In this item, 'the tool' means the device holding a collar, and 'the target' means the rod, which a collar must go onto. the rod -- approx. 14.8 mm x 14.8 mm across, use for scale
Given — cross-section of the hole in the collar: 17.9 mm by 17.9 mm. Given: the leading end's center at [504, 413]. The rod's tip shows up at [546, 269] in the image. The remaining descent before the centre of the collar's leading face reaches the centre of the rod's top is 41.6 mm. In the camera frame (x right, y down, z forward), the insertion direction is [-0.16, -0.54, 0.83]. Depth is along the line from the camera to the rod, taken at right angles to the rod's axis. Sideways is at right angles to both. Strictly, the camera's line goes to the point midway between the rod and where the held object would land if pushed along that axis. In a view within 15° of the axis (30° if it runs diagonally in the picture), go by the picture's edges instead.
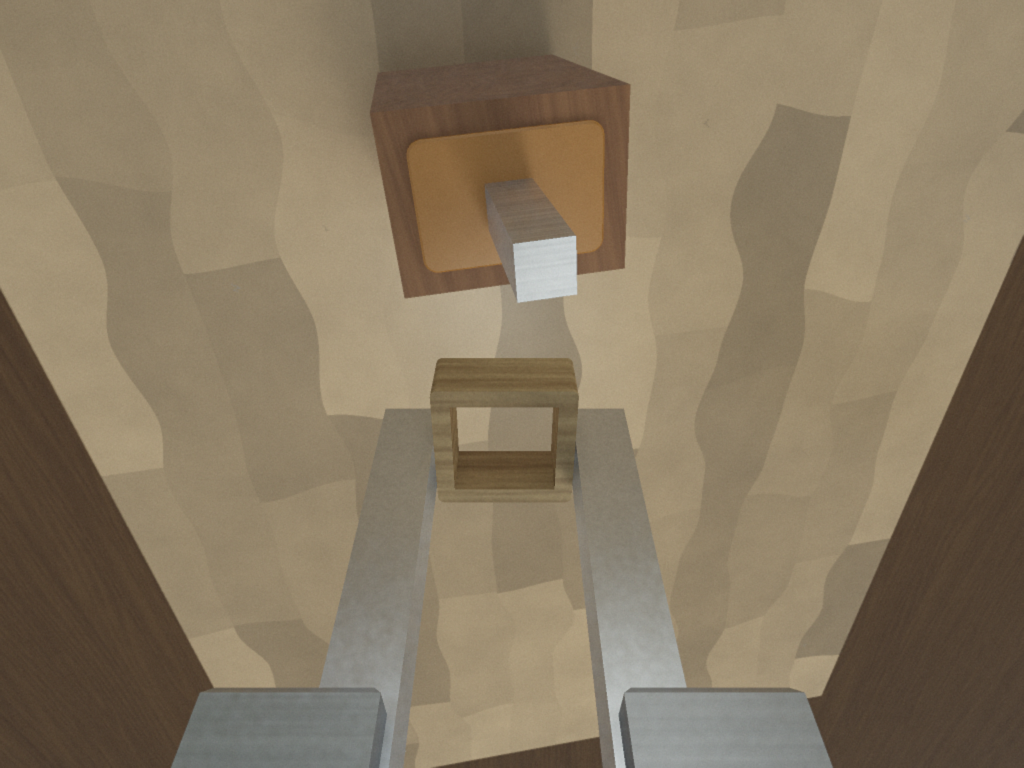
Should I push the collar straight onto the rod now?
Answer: No. Tilt the collar's rear end 8 degrees right and 3 degrees away from the camera, pivoting on its leading end. Twist it 4 degrees counterclockwise, as seen from its rear end. Shift the collar 19.0 mm right and 4.4 mm toward the camera. Then guide it straight on.
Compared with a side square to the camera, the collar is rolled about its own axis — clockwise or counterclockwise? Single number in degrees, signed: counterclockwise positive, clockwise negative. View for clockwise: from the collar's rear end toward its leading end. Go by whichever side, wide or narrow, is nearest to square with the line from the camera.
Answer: 1
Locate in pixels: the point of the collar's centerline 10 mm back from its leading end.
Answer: [504, 446]
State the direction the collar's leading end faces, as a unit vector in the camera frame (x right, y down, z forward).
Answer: [0.00, -0.54, 0.84]
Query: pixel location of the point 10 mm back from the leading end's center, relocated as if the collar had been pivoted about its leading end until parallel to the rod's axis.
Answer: [513, 446]
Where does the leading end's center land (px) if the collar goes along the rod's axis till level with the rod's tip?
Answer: [478, 315]
